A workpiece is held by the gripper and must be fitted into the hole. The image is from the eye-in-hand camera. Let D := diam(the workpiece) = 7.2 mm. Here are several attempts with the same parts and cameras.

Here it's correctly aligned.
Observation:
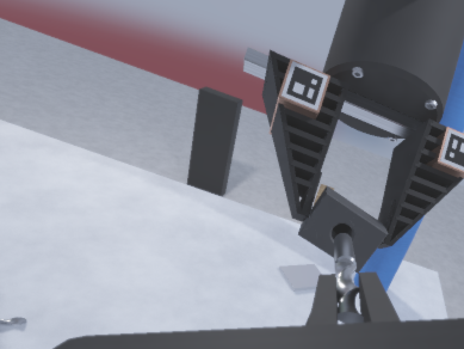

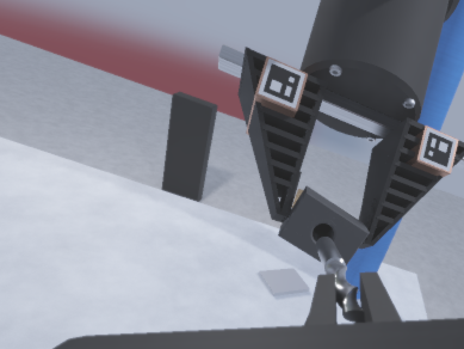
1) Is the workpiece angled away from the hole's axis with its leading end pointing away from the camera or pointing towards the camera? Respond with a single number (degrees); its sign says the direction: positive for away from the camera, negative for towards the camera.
0
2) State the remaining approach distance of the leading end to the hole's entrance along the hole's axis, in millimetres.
Unclear when looking along the axis: probably 0 to 15 mm. A look from the side would settle it.

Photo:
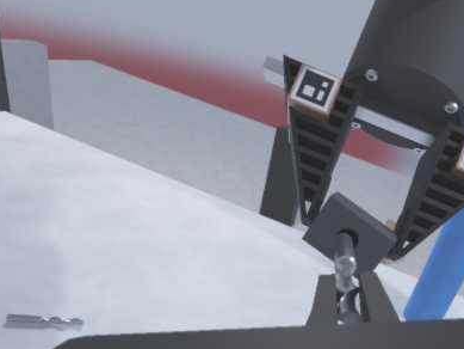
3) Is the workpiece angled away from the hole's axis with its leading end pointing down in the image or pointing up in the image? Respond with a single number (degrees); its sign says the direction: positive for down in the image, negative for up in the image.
-5
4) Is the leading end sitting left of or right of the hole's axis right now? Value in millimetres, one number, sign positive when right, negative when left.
-1.4
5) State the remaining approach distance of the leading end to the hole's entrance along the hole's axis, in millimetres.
Unclear when looking along the axis: probably 0 to 8 mm. A look from the side would settle it.

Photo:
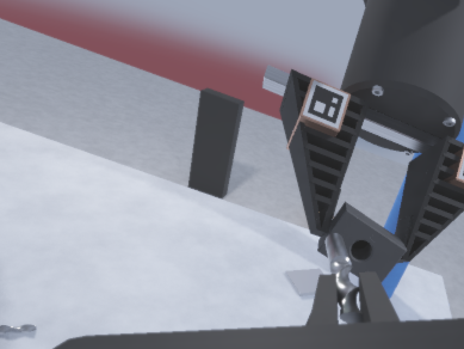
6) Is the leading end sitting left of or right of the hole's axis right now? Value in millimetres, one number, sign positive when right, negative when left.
-10.6
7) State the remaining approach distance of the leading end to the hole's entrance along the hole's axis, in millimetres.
9.5 mm

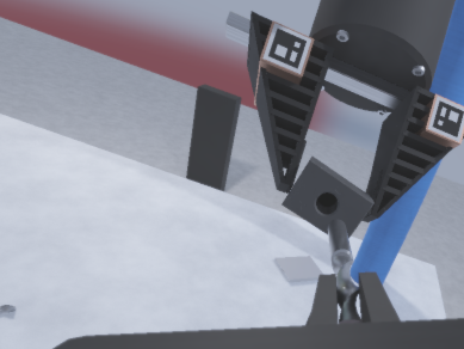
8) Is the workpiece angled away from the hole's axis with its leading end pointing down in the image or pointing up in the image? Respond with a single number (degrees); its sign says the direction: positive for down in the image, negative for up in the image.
-7
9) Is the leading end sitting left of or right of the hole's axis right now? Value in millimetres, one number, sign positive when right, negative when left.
3.9
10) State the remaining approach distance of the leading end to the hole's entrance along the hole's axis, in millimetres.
Unclear when looking along the axis: probably 0 to 17 mm. A look from the side would settle it.

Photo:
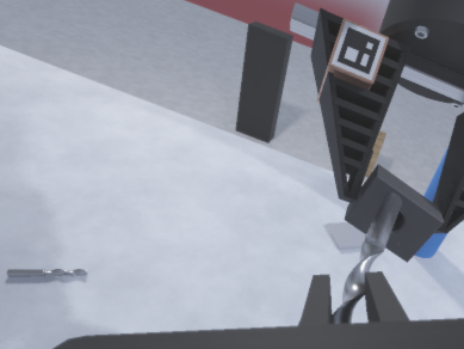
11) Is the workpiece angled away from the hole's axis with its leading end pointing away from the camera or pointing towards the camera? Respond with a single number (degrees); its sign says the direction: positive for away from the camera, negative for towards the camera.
-12
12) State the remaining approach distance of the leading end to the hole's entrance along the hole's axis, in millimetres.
3.5 mm
